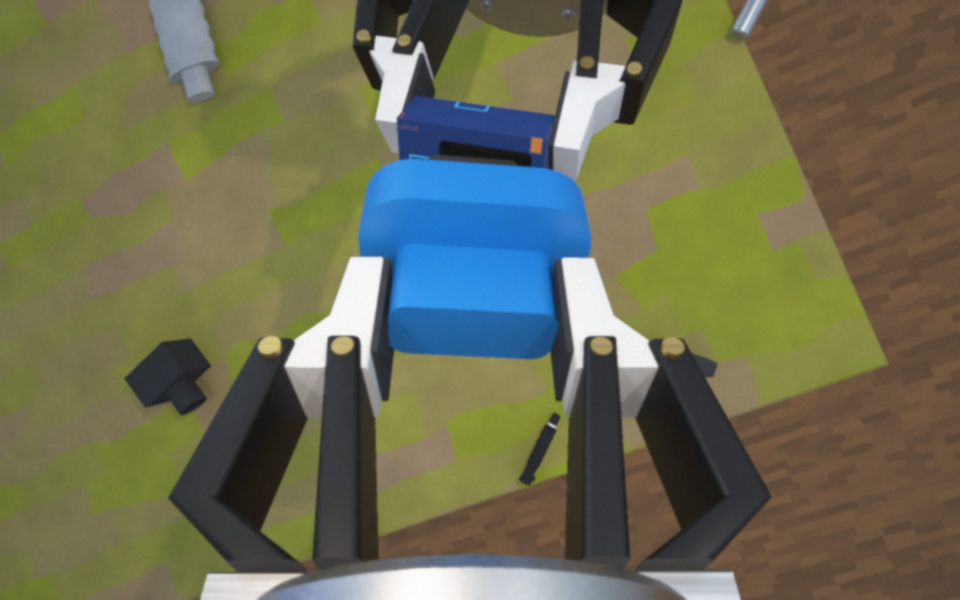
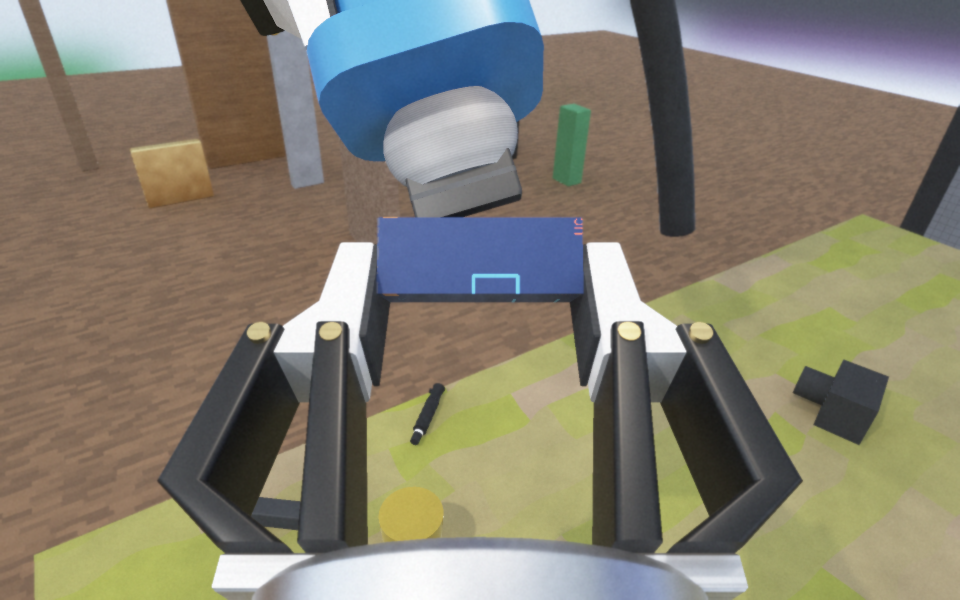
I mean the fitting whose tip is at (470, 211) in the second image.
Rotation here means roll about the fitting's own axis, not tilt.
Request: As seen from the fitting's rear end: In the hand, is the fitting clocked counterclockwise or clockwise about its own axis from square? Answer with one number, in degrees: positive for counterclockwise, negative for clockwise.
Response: -5
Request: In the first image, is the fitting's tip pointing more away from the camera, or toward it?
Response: away
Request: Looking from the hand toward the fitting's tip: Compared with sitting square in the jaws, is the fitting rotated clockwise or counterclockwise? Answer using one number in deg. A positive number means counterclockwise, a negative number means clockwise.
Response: -5
